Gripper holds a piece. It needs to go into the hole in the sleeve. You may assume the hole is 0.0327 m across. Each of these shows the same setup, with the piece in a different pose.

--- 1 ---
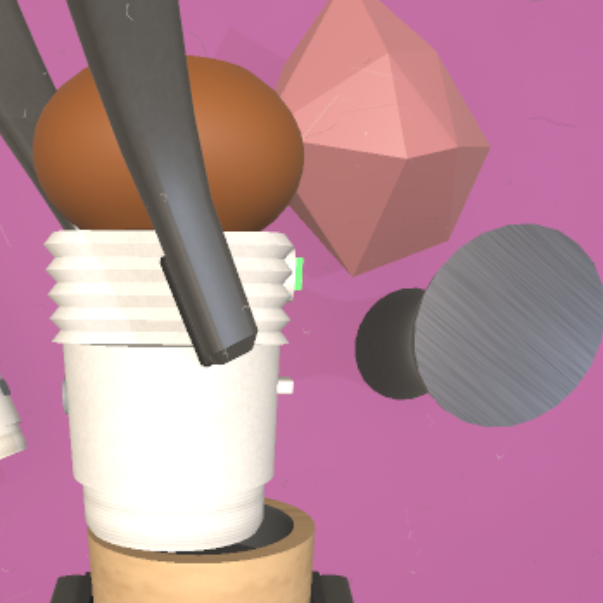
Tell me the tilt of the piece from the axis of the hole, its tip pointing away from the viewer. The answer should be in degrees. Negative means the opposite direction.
-1
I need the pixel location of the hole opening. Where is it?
(201, 522)

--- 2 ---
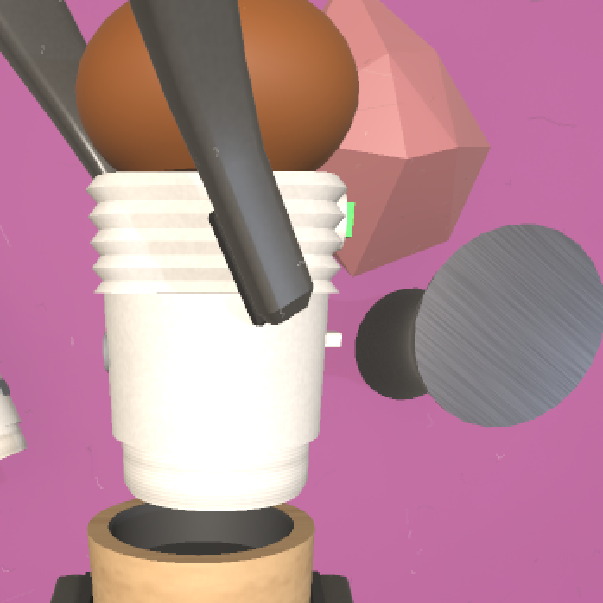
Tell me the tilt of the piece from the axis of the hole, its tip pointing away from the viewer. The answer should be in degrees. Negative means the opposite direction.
0
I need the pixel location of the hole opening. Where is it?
(201, 522)

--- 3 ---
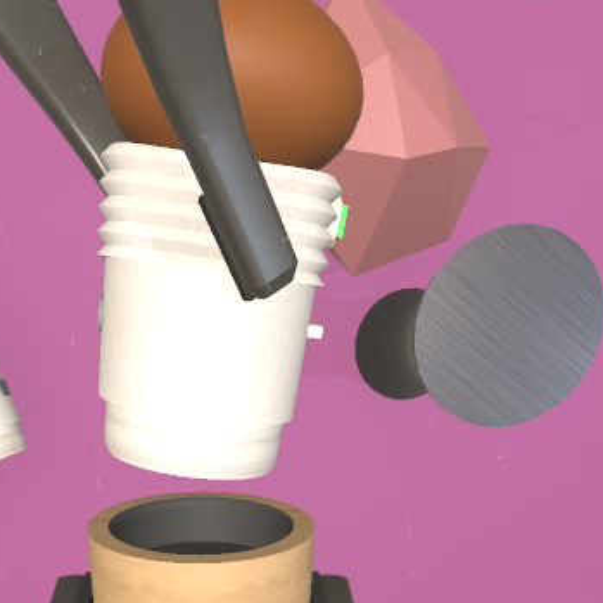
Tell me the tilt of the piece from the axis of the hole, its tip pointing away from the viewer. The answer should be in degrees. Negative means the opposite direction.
0
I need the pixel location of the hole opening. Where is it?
(201, 522)

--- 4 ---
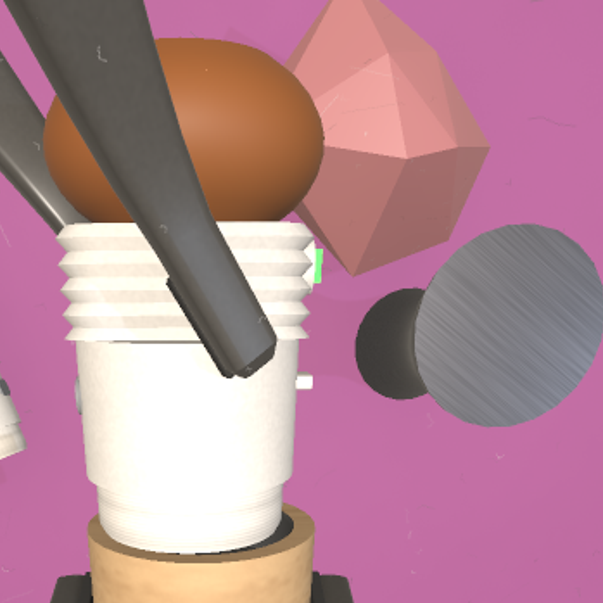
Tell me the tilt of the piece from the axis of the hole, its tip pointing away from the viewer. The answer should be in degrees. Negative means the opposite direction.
0
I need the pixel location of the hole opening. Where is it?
(201, 522)

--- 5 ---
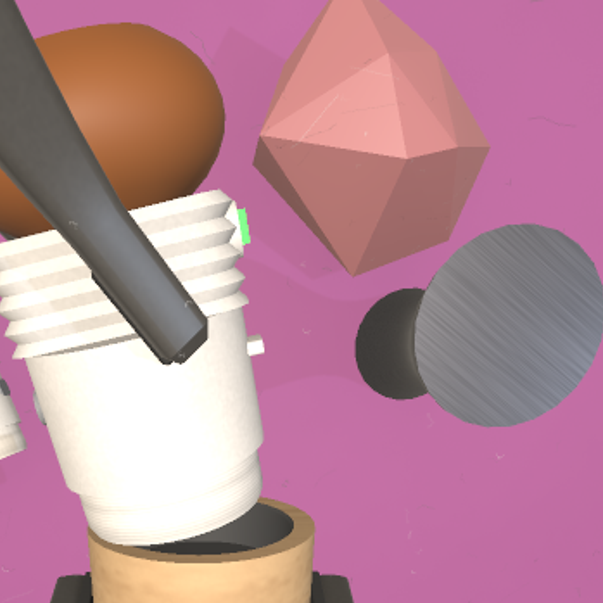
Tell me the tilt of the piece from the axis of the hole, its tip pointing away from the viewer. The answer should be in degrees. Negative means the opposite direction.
4
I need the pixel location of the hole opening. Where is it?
(201, 522)

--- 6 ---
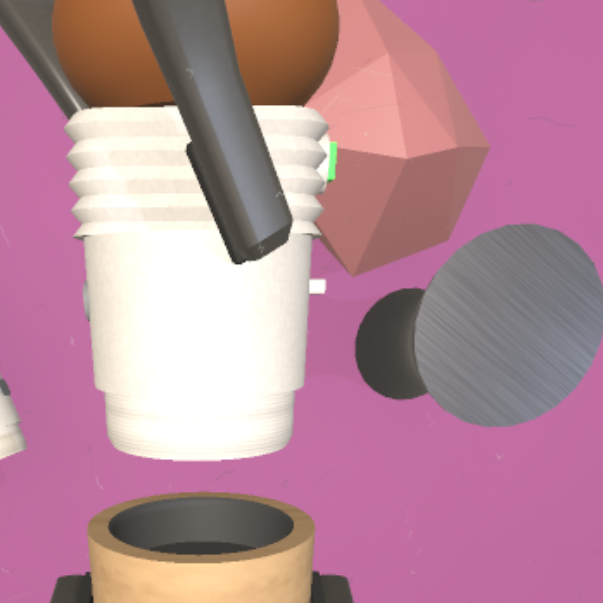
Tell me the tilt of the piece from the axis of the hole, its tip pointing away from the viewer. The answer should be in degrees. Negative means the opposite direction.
0
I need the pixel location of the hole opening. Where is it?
(201, 522)

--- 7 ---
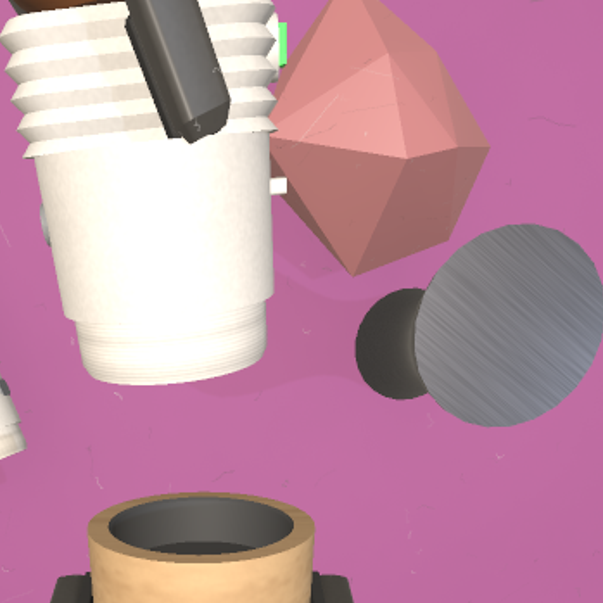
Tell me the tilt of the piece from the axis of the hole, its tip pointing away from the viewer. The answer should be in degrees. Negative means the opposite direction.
8
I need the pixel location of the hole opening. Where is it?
(201, 522)

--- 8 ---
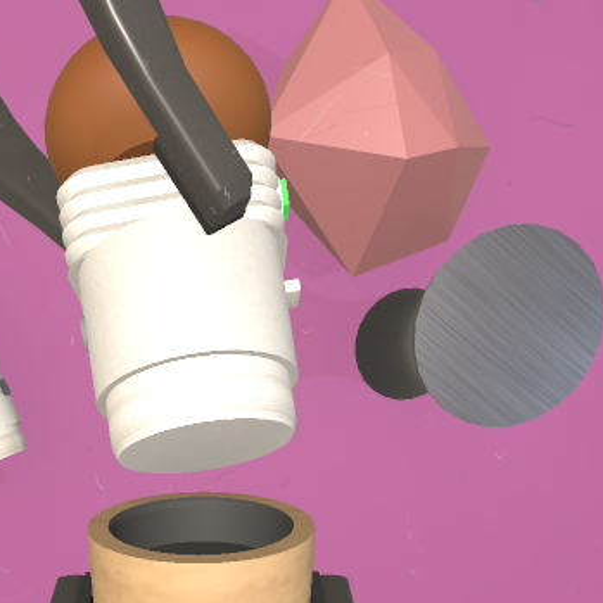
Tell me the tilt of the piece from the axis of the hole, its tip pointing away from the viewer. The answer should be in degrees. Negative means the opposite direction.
-27
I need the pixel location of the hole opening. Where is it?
(201, 522)
